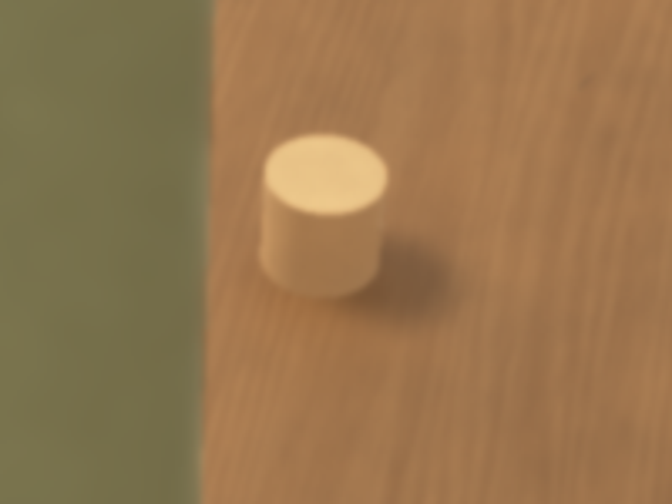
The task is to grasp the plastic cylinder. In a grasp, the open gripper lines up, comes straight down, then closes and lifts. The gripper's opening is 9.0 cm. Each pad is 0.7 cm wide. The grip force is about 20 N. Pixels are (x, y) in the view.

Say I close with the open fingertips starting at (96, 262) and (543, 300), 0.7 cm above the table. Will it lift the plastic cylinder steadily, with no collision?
No.
